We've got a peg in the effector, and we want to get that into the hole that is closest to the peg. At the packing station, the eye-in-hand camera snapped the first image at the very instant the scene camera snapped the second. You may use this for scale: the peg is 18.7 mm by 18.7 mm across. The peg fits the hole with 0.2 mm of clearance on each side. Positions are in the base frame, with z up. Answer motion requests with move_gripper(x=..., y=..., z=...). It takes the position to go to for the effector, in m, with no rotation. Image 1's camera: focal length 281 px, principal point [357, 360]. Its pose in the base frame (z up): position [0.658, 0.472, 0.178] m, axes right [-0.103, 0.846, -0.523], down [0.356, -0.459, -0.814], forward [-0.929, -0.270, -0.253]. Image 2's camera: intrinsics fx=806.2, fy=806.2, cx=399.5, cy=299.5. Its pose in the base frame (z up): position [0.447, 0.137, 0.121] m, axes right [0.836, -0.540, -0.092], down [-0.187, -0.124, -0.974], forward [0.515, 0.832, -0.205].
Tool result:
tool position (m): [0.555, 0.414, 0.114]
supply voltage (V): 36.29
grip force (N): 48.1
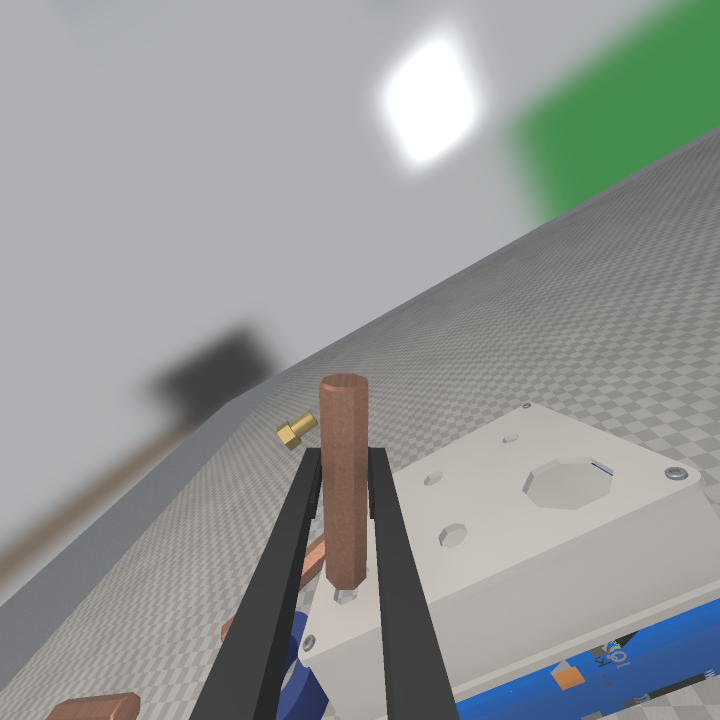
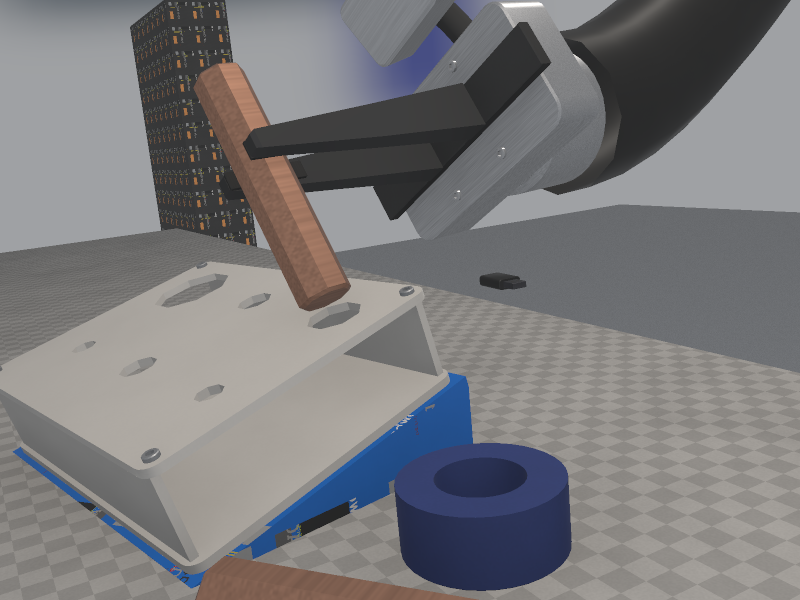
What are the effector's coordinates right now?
[0.555, 0.414, 0.114]
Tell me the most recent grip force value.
48.1 N
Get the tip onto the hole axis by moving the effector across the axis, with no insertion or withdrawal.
move_gripper(x=0.555, y=0.413, z=0.114)
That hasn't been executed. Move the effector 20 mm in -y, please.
move_gripper(x=0.555, y=0.394, z=0.114)
